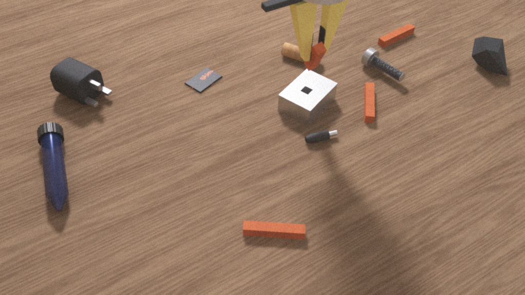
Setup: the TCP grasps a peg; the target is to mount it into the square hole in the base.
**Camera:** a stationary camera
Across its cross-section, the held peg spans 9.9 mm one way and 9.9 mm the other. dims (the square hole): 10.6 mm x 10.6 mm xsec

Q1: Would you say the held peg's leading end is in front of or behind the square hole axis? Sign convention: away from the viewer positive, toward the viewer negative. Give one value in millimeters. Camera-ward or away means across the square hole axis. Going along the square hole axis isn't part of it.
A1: -0.6

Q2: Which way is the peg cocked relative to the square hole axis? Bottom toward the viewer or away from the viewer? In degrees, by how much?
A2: 34 degrees away

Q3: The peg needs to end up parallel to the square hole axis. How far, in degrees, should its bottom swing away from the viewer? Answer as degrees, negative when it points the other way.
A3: -34

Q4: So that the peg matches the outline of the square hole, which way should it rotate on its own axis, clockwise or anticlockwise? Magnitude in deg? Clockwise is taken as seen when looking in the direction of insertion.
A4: Can't tell exactly from this view: somewhere between 16 degrees anticlockwise and 55 degrees anticlockwise. A closer look or another angle would help.

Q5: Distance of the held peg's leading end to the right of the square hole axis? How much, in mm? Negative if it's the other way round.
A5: +1.0

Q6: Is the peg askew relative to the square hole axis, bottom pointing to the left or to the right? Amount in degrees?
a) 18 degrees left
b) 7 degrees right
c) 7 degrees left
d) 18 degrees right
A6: c

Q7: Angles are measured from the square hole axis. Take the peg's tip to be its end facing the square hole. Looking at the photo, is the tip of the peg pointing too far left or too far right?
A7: It's pointing too far left.
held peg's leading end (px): (310, 65)
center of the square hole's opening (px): (306, 90)
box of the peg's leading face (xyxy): [304, 59, 316, 71]
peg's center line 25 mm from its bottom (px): (314, 58)
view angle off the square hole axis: 48 degrees
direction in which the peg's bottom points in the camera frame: [-0.07, 0.13, 0.99]
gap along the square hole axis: 36.3 mm
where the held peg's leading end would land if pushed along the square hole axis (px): (307, 90)
